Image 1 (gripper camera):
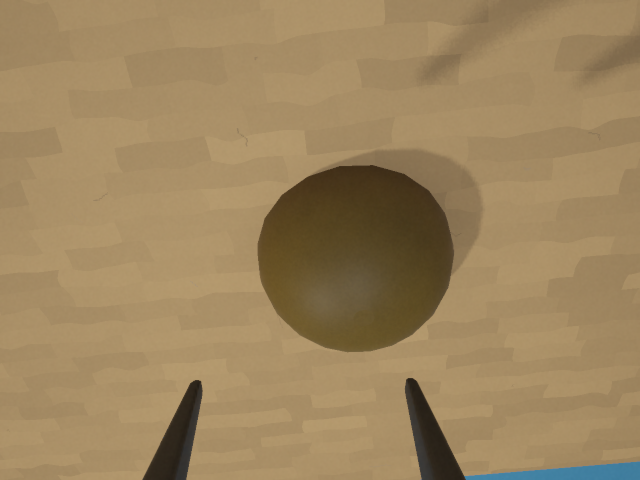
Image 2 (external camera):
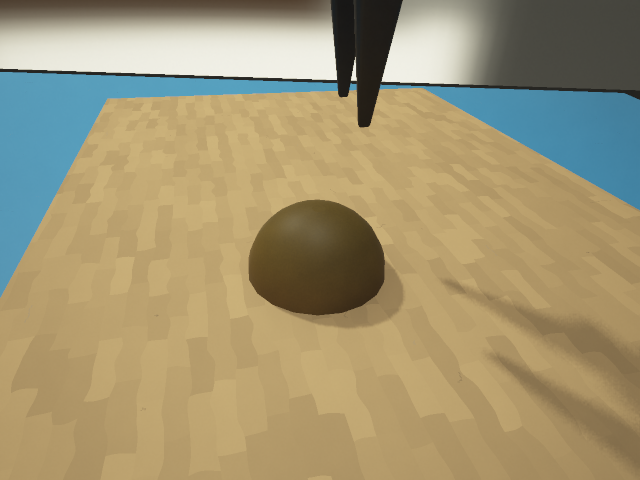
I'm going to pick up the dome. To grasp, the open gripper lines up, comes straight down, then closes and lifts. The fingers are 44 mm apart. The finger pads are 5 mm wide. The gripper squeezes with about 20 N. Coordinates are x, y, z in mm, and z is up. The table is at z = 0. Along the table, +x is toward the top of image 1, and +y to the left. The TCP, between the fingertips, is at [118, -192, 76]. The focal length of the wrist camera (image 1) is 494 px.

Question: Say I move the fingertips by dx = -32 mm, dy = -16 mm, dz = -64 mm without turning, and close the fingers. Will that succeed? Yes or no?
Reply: No

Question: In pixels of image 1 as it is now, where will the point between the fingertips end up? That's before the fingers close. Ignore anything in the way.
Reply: [349, 307]

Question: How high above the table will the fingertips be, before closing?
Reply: 12 mm

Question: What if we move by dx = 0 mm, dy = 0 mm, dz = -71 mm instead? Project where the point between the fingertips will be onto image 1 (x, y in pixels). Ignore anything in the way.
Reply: [304, 221]
